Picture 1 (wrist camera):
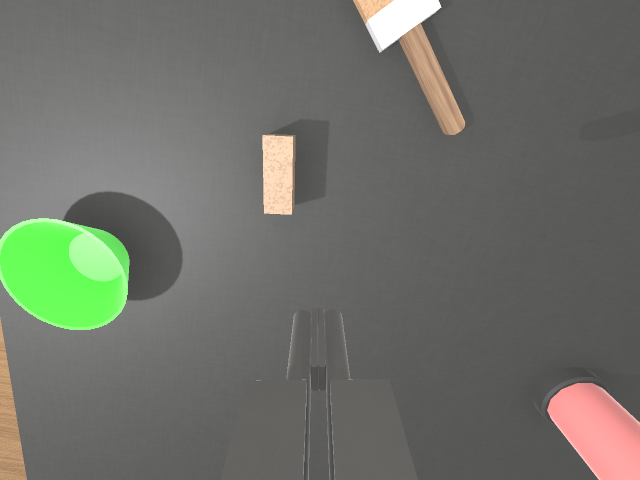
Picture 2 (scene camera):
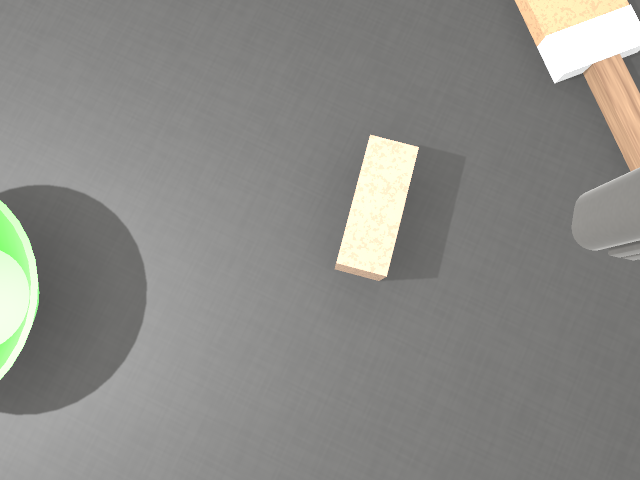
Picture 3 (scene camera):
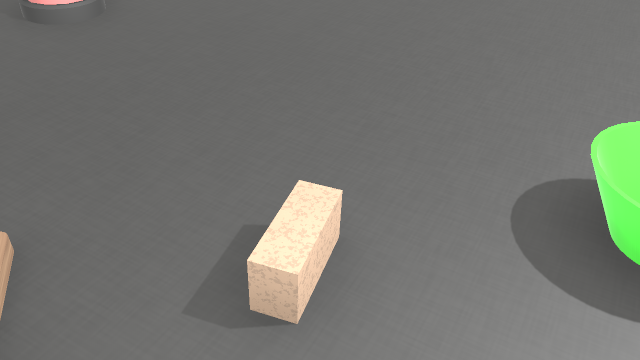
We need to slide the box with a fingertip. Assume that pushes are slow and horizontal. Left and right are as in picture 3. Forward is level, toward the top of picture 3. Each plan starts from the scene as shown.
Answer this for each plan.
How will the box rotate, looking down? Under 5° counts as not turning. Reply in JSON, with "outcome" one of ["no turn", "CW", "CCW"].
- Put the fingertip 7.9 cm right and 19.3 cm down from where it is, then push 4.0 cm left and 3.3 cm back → {"outcome": "CCW"}
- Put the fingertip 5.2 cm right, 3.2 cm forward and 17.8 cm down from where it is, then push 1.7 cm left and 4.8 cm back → {"outcome": "no turn"}
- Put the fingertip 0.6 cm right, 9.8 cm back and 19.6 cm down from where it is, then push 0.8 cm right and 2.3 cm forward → {"outcome": "no turn"}
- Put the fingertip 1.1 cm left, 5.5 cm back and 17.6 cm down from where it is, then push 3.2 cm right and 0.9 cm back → {"outcome": "CCW"}
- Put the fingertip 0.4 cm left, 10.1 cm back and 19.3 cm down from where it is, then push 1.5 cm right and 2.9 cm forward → {"outcome": "no turn"}
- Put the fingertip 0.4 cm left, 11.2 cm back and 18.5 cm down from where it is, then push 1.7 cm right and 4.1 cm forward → {"outcome": "no turn"}
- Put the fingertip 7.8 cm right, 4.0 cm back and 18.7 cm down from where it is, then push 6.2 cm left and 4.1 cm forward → {"outcome": "CCW"}
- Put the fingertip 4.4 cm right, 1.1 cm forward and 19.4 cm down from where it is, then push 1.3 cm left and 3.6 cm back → {"outcome": "no turn"}
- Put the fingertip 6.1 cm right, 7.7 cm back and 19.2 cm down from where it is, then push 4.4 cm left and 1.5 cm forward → {"outcome": "CW"}
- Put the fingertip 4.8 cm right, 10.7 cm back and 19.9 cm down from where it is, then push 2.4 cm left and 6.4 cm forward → {"outcome": "CW"}
